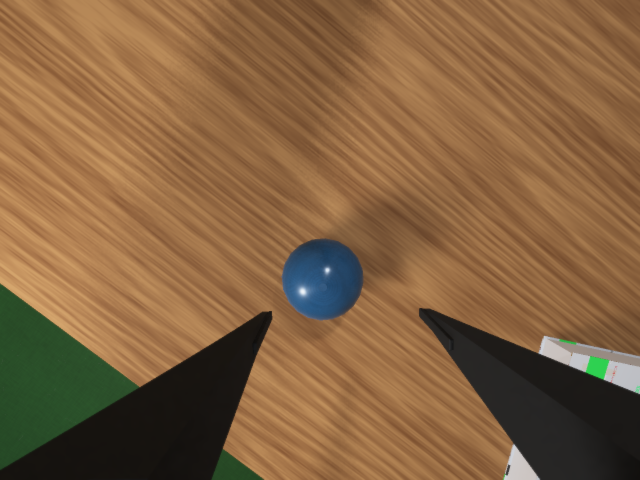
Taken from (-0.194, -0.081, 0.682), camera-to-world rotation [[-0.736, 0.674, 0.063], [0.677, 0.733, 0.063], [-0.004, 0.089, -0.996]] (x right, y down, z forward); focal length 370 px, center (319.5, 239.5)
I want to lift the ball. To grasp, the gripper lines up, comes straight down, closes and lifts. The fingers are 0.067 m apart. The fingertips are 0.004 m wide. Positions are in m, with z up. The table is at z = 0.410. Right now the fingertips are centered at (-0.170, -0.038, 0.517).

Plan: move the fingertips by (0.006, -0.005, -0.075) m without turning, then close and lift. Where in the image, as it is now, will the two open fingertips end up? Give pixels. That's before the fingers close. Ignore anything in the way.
(275, 282) and (377, 280)

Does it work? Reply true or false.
true

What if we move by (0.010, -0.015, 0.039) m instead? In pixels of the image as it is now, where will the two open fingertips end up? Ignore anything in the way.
(207, 335) and (398, 331)

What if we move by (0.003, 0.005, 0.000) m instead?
(274, 327) and (420, 324)

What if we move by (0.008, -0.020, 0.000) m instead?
(228, 295) and (375, 292)

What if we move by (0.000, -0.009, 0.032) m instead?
(244, 323) and (426, 319)
